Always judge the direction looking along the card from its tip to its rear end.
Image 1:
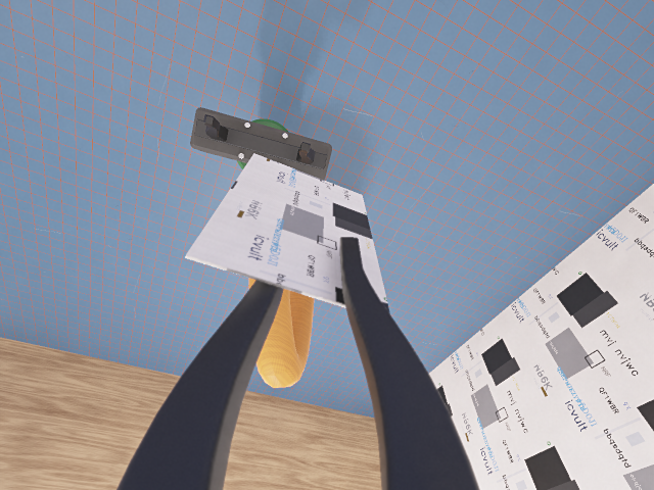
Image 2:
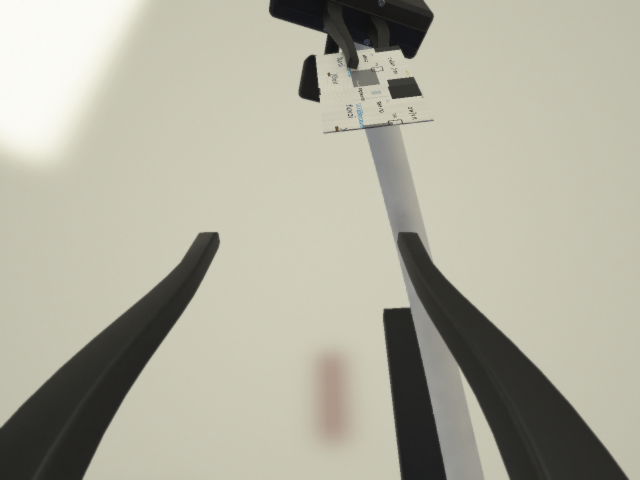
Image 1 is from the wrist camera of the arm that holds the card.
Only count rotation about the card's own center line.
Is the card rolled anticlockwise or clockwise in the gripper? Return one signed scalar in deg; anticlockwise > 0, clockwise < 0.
22
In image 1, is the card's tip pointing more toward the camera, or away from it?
Away
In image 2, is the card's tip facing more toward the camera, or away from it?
Toward
